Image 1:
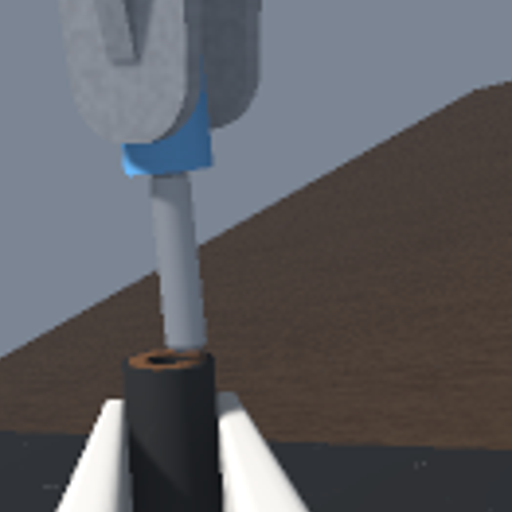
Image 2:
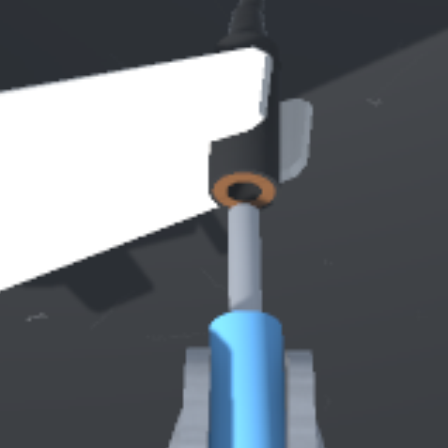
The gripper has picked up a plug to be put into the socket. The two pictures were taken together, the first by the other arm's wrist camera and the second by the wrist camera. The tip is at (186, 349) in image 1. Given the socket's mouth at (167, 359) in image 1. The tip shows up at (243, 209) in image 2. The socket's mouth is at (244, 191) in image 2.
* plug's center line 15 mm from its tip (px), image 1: (172, 200)
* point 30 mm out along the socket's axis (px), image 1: (146, 62)
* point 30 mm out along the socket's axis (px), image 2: (239, 407)
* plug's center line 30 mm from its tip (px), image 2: (247, 419)
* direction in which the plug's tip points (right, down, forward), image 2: [-0.02, -0.87, 0.50]
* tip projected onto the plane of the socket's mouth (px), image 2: (243, 202)
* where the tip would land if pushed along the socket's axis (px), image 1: (187, 361)

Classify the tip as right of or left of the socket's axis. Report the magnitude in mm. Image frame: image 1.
right, 2.0 mm

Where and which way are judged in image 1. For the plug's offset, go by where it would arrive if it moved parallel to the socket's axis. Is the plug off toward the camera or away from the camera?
toward the camera

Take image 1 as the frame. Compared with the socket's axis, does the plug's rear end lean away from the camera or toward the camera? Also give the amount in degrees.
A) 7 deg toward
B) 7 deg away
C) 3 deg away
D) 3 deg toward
C

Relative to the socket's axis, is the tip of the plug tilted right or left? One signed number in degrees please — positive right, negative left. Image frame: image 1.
+2
